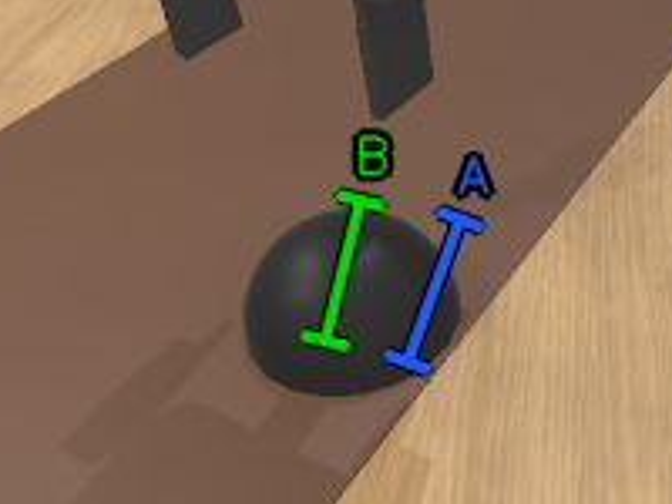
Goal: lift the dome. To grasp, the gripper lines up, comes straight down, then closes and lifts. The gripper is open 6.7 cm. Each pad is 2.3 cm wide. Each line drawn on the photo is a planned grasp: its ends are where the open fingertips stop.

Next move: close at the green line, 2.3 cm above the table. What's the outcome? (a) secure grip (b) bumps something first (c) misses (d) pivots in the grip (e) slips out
e
